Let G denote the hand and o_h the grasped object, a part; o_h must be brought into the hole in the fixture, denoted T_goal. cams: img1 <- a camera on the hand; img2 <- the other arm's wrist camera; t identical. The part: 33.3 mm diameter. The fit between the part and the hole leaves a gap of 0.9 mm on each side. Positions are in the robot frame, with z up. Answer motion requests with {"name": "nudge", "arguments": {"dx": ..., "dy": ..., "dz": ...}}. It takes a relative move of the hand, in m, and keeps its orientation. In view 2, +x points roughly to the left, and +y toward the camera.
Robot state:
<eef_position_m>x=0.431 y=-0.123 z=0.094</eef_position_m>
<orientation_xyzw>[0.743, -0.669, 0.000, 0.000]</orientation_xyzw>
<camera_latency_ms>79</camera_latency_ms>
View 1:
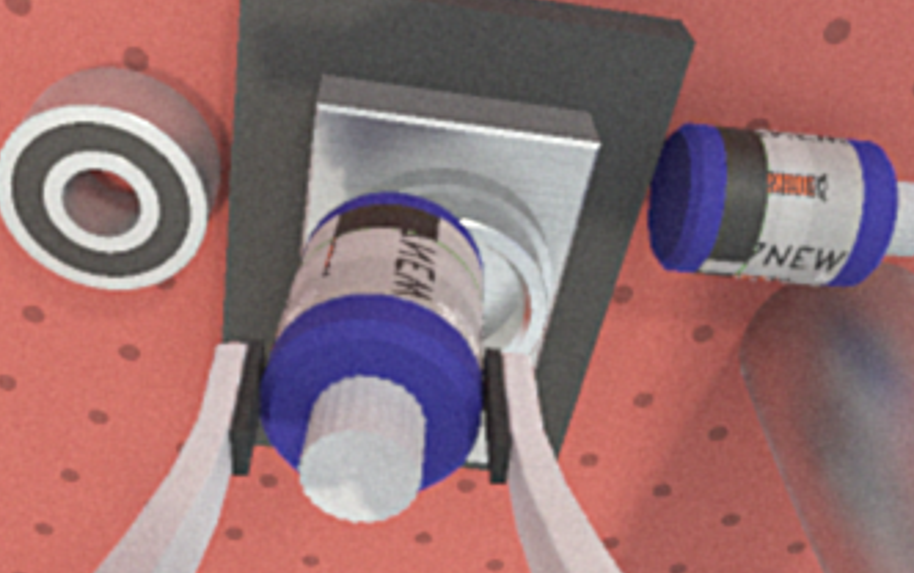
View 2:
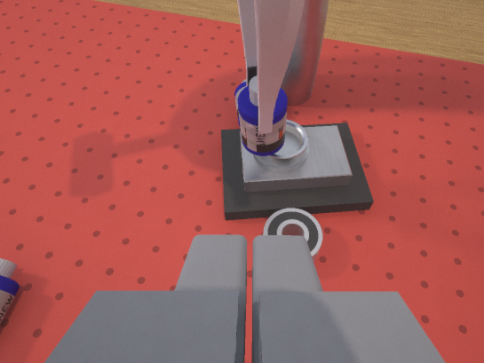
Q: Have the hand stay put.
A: {"name": "nudge", "arguments": {"dx": 0.000, "dy": 0.000, "dz": 0.000}}
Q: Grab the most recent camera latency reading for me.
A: 79 ms
